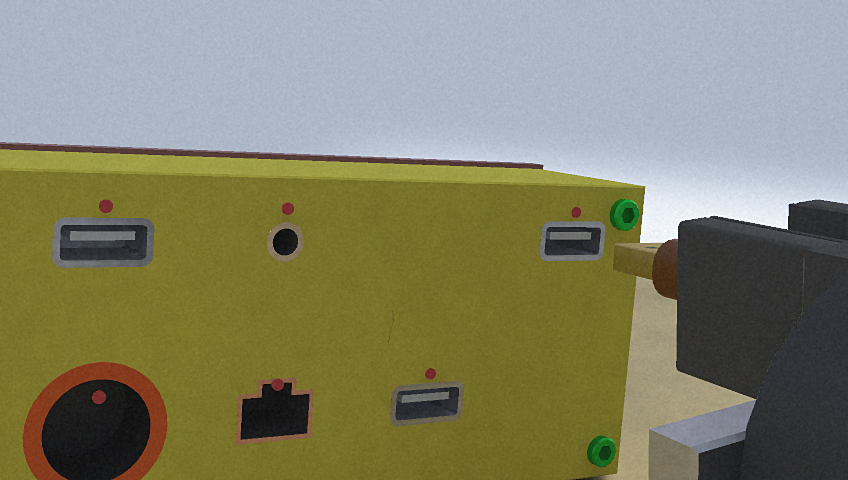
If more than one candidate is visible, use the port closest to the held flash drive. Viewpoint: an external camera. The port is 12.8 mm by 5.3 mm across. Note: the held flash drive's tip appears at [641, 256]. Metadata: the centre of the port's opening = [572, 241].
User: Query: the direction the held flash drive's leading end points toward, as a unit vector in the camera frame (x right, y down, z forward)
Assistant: [-0.47, -0.13, 0.87]
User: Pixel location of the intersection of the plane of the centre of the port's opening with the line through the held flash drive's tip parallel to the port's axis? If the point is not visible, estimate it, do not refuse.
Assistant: [557, 235]
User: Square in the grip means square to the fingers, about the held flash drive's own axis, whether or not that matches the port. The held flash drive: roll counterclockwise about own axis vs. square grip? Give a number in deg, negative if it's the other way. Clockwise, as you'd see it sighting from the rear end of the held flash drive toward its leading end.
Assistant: -6
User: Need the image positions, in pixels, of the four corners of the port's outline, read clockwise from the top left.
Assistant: [546, 227], [601, 227], [598, 254], [544, 255]
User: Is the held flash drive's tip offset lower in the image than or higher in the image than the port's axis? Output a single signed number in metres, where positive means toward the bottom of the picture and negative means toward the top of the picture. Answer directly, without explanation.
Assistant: 0.000
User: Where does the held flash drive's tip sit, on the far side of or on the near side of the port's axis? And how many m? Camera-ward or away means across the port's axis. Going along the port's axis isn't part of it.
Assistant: 0.004 m to the near side
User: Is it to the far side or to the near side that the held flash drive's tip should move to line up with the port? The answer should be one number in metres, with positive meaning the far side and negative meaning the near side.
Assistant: 0.004
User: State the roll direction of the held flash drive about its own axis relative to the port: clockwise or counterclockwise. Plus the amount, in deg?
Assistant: 1° counterclockwise
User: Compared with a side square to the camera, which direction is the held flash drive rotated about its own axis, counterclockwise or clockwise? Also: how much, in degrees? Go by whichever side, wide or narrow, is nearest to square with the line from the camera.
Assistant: 11° counterclockwise
